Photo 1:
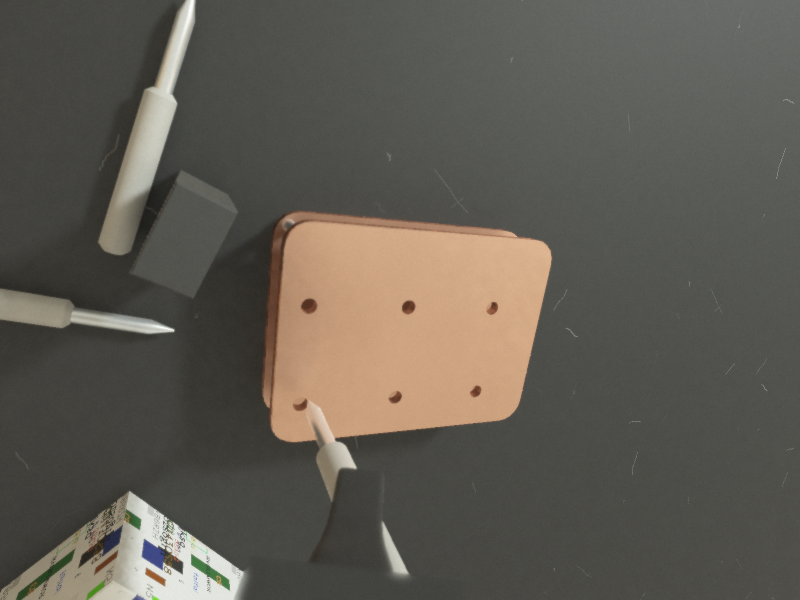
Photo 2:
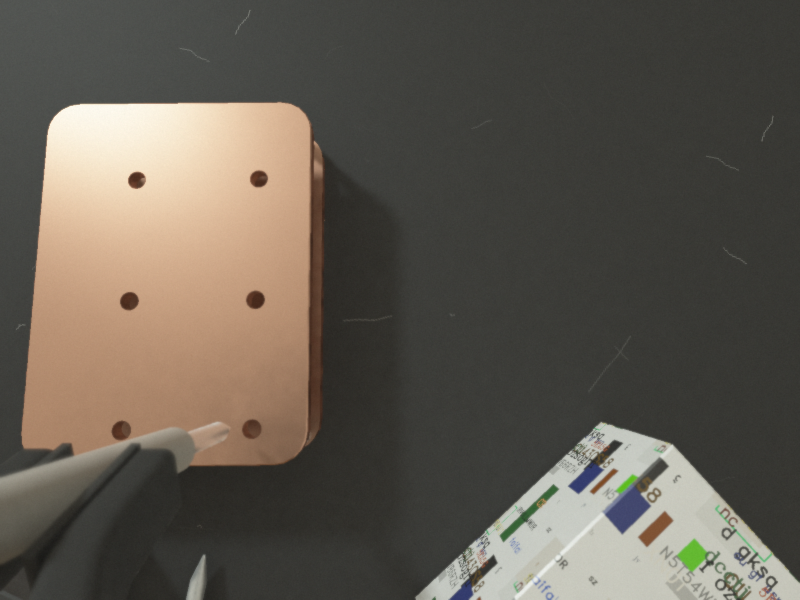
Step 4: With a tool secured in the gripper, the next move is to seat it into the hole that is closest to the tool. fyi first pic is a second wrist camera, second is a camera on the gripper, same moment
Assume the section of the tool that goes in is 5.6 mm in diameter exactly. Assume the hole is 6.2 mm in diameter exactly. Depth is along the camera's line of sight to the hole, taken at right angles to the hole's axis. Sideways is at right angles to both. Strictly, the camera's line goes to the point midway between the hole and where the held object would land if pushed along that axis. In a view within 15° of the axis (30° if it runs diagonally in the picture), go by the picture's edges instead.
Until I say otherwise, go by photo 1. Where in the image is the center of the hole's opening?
(300, 404)
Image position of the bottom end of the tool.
(308, 401)
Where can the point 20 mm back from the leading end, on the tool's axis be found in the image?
(320, 429)
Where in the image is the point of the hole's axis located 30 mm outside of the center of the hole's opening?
(317, 447)
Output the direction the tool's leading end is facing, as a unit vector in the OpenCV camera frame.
[-0.38, -0.30, 0.87]
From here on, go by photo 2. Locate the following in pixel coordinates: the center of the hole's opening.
(251, 429)
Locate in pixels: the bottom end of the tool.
(229, 427)
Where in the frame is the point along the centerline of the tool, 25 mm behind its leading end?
(192, 442)
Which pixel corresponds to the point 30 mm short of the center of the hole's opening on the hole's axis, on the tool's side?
(214, 446)
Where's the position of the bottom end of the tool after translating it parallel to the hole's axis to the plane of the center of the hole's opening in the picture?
(236, 424)
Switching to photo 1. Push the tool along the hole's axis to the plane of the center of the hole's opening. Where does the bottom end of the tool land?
(305, 393)
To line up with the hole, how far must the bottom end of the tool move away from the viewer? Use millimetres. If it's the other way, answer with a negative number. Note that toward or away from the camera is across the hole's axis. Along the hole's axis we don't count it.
4
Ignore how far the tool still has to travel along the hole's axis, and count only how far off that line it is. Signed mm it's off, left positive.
-3 mm
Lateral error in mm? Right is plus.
3 mm
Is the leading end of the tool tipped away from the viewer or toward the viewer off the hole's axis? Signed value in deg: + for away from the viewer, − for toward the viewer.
0.0
